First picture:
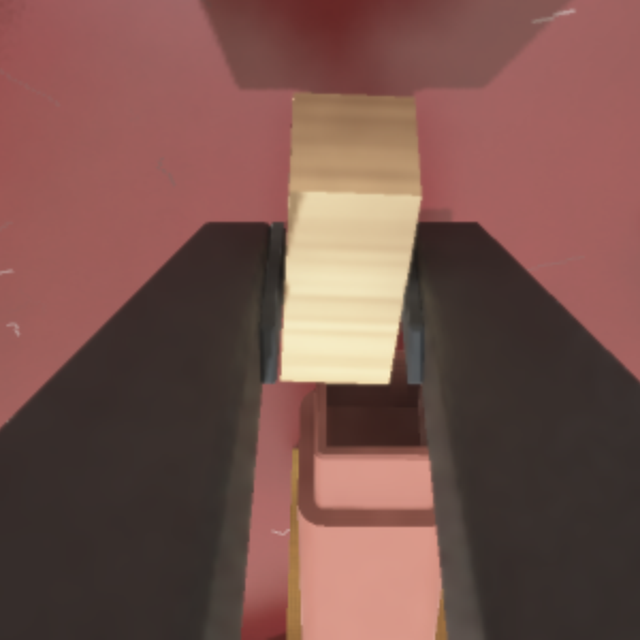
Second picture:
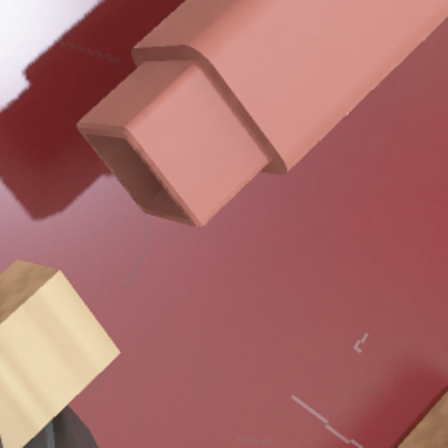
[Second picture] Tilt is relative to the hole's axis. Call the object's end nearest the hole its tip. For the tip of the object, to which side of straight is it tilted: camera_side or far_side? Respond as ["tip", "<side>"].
["tip", "far_side"]
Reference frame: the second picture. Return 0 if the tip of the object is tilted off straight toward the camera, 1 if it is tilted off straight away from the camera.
1
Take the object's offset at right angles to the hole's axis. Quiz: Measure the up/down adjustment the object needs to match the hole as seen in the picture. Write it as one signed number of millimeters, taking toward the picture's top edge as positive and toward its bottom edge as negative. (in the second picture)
+5.0 mm
